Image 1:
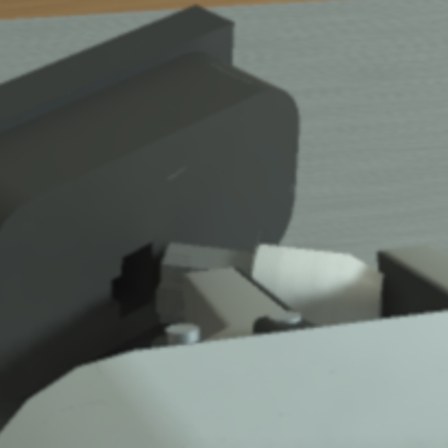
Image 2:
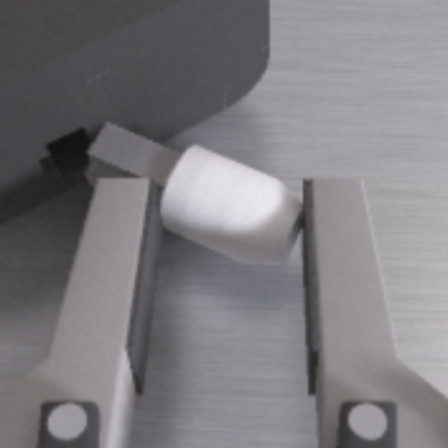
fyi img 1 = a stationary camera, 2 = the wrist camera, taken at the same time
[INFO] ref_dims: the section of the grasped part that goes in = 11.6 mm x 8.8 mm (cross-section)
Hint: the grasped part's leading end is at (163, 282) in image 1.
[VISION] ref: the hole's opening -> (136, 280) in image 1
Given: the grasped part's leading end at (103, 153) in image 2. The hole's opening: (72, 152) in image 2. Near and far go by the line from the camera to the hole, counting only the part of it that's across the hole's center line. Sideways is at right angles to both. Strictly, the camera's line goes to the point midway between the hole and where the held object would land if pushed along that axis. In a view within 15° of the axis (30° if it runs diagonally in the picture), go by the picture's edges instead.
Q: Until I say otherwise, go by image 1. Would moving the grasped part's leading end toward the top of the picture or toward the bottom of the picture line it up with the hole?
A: Down
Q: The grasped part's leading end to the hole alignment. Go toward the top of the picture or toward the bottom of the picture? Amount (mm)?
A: Down, 2.0 mm
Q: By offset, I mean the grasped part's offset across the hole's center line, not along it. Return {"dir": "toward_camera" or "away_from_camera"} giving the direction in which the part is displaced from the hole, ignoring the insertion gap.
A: {"dir": "away_from_camera"}
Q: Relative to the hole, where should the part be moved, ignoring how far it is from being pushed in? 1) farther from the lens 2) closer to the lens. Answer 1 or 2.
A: 2
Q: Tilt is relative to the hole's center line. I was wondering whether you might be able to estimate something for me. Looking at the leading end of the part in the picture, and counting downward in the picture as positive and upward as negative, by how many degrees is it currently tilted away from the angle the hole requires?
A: +23°
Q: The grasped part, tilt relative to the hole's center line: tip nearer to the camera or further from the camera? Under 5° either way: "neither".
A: Nearer
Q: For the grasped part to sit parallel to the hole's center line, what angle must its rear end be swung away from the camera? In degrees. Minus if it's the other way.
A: -26
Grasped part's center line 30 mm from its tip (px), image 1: (341, 304)
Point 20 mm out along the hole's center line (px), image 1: (222, 332)
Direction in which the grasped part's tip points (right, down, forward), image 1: [-0.99, -0.09, 0.13]
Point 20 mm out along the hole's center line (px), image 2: (124, 246)
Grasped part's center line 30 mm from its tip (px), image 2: (258, 220)
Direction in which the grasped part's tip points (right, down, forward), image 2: [-0.90, -0.39, 0.19]
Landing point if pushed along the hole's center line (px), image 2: (98, 144)
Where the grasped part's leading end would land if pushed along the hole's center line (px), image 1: (155, 277)
